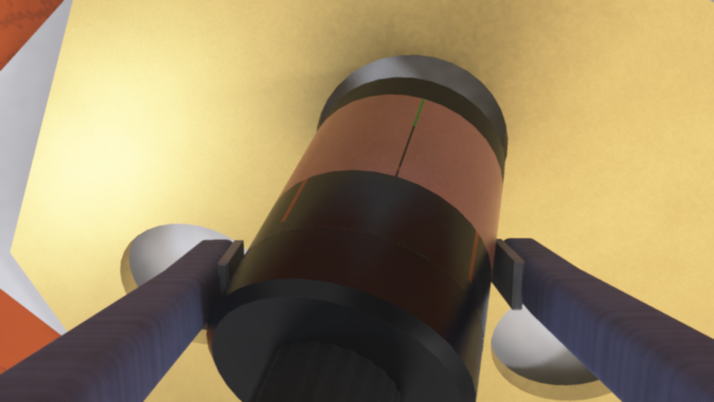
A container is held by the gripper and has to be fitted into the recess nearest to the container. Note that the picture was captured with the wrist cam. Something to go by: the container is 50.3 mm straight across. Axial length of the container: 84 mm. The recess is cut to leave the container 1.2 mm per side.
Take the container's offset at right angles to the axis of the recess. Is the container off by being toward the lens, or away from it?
Away from the lens, 1 mm.
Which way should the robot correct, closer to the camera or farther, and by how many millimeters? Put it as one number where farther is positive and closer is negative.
-1 mm
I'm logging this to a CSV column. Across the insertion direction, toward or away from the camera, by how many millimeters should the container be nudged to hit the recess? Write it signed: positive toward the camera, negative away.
1
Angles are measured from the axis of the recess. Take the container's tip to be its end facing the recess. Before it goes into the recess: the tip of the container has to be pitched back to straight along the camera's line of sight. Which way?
Away from the lens
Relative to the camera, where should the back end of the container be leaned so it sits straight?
Toward the camera
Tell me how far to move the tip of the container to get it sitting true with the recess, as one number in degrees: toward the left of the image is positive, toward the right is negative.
8°
